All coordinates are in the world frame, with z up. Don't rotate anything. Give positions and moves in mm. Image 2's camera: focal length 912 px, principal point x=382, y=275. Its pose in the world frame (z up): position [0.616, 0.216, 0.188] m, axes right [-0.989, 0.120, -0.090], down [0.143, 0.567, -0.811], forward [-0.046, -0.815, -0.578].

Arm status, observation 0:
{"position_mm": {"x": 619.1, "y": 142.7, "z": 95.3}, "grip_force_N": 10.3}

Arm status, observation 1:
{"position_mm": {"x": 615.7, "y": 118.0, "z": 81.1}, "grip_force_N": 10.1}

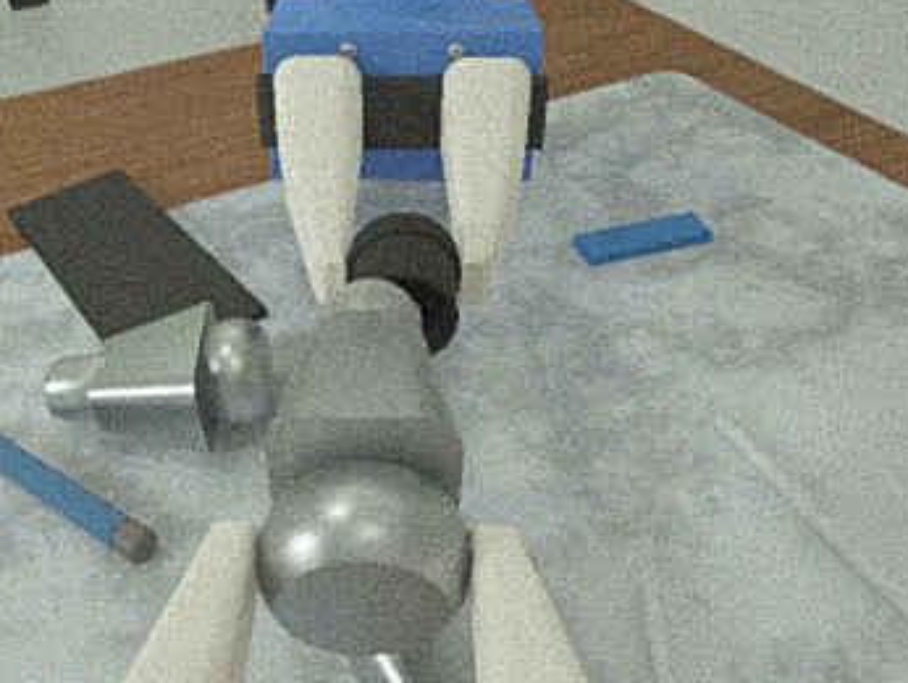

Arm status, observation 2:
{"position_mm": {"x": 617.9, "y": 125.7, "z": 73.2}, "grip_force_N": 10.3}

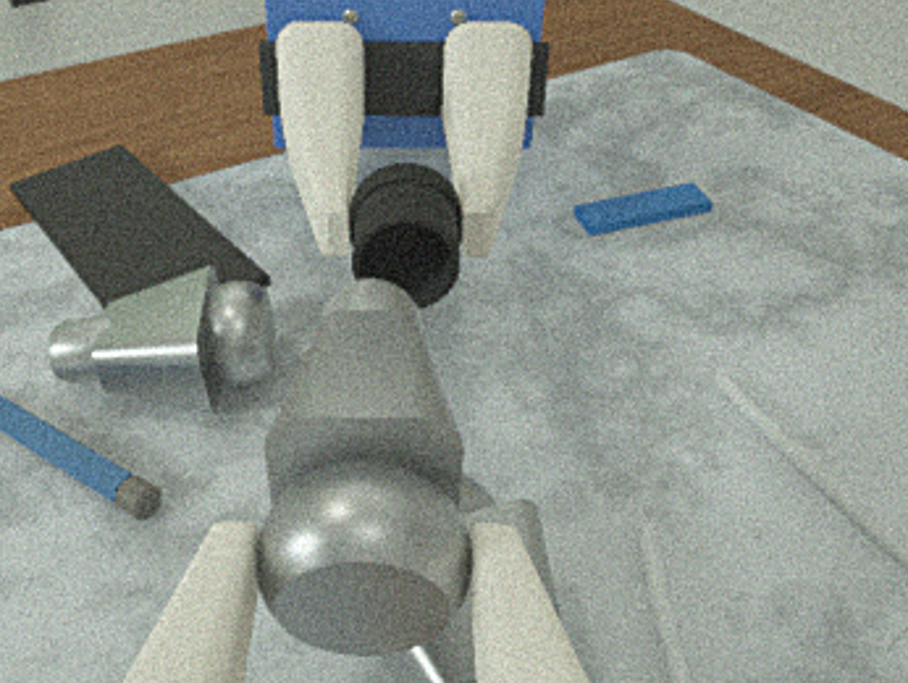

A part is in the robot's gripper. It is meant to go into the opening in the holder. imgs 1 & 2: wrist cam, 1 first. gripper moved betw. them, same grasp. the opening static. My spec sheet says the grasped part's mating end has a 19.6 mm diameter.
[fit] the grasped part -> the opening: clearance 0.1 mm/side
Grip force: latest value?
10.3 N
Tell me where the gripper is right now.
{"x": 617.9, "y": 125.7, "z": 73.2}
